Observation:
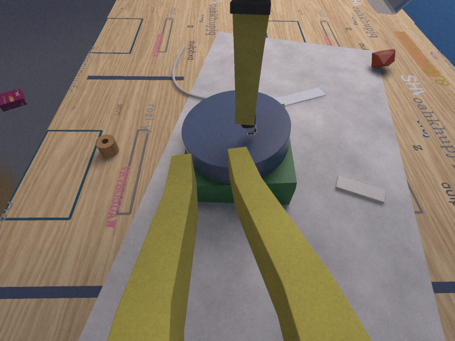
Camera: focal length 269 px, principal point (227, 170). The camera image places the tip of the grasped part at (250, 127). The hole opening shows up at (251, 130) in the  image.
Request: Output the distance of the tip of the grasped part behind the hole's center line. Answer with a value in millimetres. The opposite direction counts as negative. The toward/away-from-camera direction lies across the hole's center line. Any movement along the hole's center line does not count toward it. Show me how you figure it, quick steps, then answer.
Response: Tip at (250, 127), hole at (251, 130)
Gap along the axis ≈ 10.4 mm
Pushed straight in, it lands at (251, 134)
Its miss has a component of 4.1 px toward the viewer
Scale that way ≈ 0.68 px/mm
Offset = 4.1 / 0.68 = 6.0 mm
Answer: -6.0
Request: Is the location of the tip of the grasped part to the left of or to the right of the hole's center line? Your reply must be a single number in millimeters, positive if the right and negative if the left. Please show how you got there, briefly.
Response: Tip at (250, 127), hole at (251, 130)
Gap along the axis ≈ 10.4 mm
Pushed straight in, it lands at (251, 134)
Its miss has a component of 0.1 px to the right
Scale that way ≈ 0.95 px/mm
Offset = 0.1 / 0.95 = 0.1 mm
Answer: 0.1
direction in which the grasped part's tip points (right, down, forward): [0.23, 0.33, 0.92]
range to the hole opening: 29.1 cm
